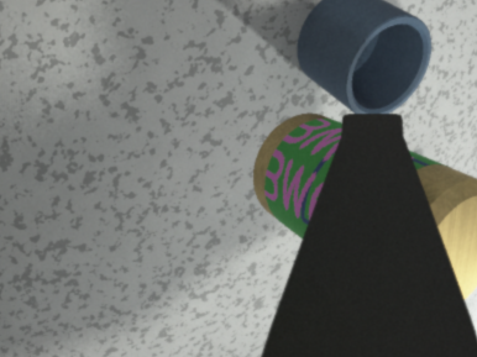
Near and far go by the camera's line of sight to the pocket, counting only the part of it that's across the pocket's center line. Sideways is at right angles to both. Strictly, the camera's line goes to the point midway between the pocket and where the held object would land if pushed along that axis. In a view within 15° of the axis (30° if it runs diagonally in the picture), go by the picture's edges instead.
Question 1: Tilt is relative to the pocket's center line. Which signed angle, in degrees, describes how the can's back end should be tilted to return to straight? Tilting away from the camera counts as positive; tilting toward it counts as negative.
+11°
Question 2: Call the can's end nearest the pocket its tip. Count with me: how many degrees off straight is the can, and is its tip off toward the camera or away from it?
11 degrees, away from the camera.
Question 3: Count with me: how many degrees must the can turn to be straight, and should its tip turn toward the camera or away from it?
11 degrees, toward the camera.
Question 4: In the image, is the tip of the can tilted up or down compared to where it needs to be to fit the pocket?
down
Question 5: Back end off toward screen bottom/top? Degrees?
Toward screen top, 12°
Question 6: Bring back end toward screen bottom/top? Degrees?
Toward screen bottom, 12°
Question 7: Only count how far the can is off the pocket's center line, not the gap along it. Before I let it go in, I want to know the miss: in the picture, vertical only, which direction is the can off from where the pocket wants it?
Down
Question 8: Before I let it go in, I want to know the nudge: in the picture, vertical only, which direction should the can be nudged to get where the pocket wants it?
Up
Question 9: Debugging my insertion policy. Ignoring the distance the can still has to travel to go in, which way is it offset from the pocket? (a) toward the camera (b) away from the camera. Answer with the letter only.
a
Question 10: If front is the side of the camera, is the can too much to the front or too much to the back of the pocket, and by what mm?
Too much to the front, 25.7 mm.
